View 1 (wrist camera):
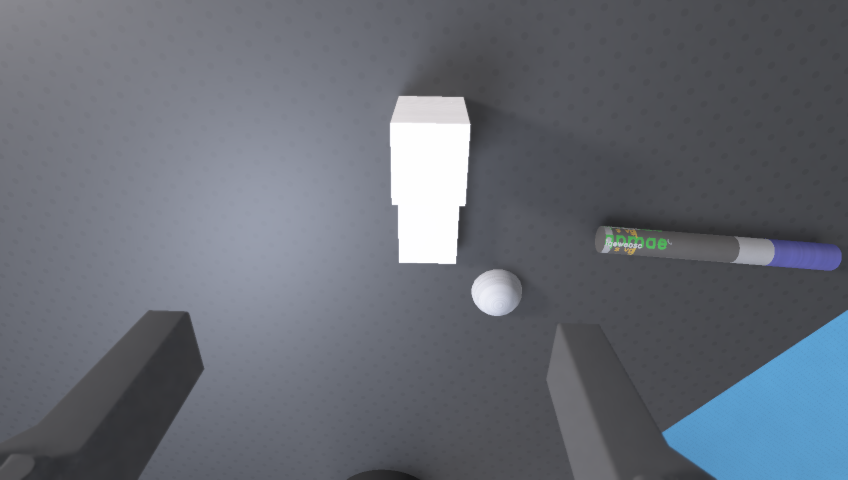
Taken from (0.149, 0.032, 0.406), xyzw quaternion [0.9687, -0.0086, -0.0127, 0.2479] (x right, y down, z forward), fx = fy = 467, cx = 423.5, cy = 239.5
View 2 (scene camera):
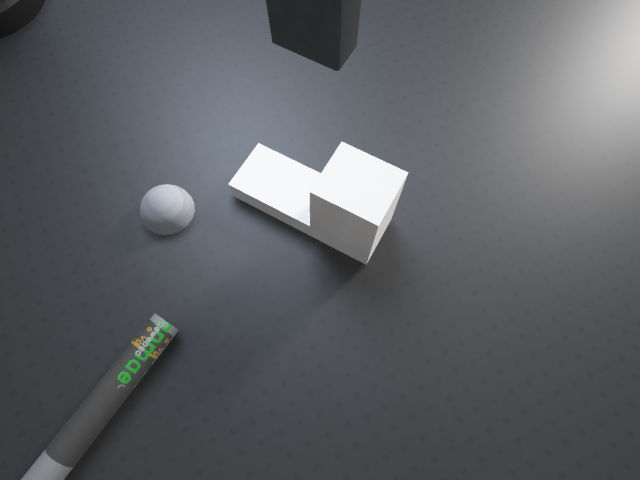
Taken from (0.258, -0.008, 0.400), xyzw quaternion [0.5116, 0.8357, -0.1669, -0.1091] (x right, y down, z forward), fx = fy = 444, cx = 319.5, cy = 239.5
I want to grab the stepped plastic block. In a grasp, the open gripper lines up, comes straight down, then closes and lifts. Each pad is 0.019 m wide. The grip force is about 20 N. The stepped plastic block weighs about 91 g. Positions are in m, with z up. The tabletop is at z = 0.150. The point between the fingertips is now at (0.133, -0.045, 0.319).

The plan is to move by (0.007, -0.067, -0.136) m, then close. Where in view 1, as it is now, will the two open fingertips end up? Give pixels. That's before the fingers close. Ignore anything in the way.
(347, 272) and (499, 276)

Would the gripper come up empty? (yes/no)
yes

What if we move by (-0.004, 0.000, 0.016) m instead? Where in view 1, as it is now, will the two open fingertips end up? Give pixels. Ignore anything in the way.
(143, 393) and (547, 406)

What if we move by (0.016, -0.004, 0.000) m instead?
(267, 355) and (617, 366)
